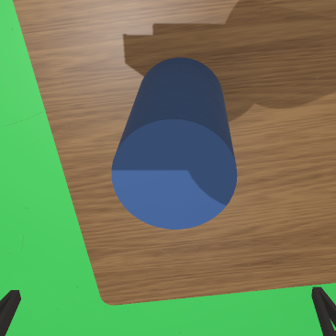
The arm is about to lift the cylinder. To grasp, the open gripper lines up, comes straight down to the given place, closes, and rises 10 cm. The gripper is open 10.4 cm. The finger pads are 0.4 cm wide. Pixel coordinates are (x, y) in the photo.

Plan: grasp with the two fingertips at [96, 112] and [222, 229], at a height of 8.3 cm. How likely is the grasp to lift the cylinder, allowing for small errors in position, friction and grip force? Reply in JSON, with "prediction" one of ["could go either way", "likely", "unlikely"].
{"prediction": "could go either way"}
